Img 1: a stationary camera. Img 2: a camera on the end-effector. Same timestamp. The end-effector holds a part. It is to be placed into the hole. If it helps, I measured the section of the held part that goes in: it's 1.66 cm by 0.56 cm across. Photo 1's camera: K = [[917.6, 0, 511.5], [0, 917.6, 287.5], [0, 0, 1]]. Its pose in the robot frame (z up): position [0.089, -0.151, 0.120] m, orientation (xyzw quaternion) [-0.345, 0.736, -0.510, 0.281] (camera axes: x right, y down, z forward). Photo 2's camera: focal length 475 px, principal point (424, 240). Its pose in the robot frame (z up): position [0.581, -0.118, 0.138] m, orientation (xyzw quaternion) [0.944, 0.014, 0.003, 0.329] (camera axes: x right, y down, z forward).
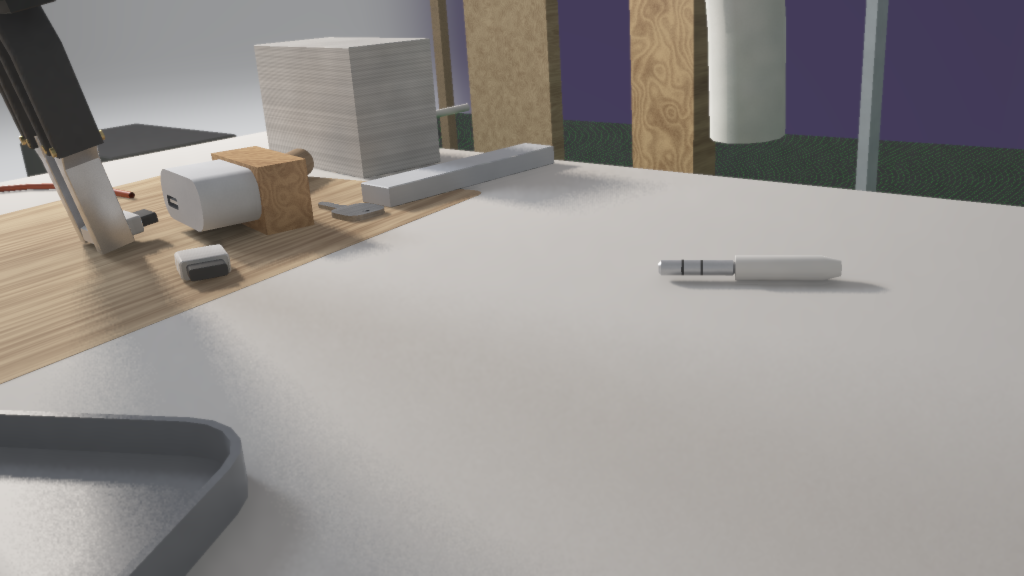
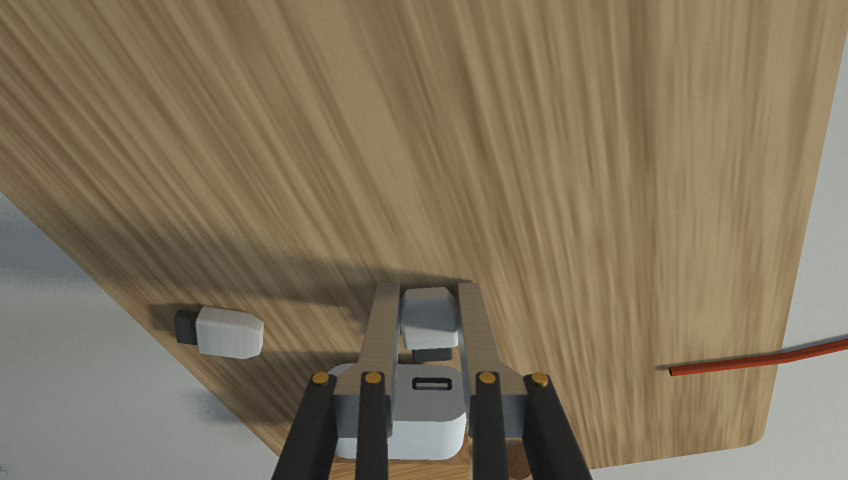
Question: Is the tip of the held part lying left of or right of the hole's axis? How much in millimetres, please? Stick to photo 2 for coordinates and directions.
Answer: Left, 0.4 mm
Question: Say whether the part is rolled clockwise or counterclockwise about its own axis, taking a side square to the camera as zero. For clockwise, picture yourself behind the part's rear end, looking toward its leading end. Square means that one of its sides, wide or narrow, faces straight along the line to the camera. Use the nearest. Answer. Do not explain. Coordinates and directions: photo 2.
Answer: Clockwise
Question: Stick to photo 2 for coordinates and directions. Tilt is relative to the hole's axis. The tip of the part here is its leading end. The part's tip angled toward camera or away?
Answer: toward
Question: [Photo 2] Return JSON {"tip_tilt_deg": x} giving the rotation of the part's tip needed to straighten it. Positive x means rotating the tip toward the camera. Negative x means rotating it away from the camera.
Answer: {"tip_tilt_deg": -6}
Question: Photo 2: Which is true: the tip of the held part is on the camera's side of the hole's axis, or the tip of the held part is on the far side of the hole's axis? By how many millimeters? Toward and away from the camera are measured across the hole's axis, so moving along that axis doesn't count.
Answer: Far side, 4.6 mm
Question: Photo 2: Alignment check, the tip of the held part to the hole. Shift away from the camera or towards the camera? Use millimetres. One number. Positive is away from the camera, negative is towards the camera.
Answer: -4.6
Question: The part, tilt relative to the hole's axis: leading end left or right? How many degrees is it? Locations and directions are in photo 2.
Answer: Right, 7°
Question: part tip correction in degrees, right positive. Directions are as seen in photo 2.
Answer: -7
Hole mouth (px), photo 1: (172, 202)
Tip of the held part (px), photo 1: (151, 215)
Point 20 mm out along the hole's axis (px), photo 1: (134, 209)
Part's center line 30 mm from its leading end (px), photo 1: (95, 233)
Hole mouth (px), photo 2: (432, 383)
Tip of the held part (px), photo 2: (432, 356)
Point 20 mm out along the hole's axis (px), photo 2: (433, 354)
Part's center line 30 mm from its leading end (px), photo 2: (427, 302)
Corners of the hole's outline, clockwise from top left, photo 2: (412, 377), (451, 377), (452, 390), (411, 389)
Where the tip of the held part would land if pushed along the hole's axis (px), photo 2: (431, 374)
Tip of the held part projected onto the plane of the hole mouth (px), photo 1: (174, 210)
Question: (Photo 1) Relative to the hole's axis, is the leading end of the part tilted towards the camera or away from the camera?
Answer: Away
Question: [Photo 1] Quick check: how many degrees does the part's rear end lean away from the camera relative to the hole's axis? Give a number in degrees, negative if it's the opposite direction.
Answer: -5
